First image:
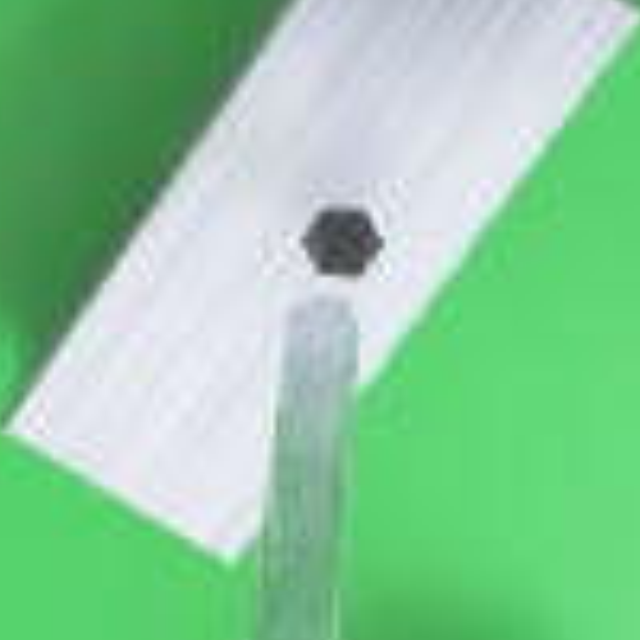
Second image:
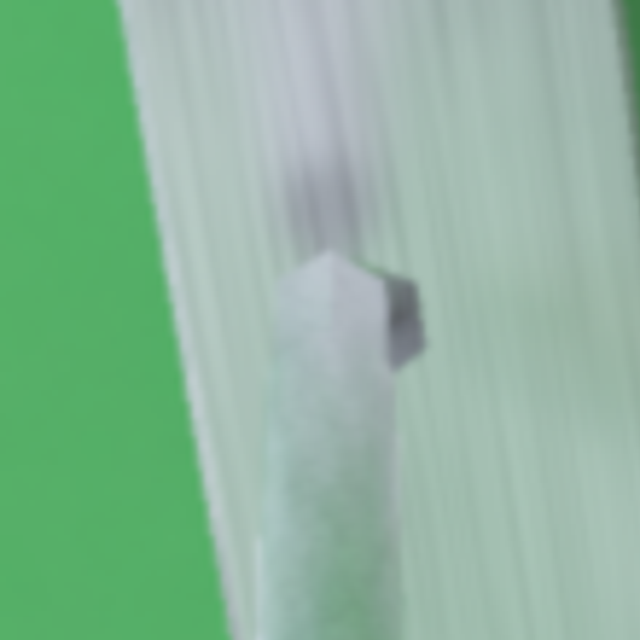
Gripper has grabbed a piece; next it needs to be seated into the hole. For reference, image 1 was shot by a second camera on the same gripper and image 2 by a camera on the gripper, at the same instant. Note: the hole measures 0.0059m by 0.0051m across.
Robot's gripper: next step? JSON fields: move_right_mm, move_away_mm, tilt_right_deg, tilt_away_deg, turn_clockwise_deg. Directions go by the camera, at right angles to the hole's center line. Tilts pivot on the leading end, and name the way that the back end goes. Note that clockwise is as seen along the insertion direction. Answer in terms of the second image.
{"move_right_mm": 1.3, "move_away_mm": 2.9, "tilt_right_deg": 0, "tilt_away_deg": 0, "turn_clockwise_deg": -10}
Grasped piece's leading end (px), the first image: [324, 322]
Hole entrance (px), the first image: [342, 242]
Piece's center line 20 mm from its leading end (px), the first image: [311, 457]
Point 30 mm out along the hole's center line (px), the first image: [324, 438]
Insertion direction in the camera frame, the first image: [0.07, -0.55, 0.83]
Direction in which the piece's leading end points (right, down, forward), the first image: [0.07, -0.55, 0.83]
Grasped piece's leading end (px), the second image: [329, 308]
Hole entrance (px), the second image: [362, 324]
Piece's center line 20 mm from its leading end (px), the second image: [330, 483]
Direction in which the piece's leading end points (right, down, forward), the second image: [0.00, -0.41, 0.91]
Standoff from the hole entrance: 6.5 mm
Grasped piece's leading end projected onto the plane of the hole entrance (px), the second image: [329, 257]
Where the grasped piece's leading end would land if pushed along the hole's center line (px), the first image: [328, 283]
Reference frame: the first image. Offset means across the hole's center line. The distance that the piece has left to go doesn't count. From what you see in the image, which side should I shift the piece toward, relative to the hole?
The right
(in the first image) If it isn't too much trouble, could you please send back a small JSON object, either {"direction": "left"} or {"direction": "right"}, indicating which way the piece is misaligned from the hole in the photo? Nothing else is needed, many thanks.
{"direction": "left"}
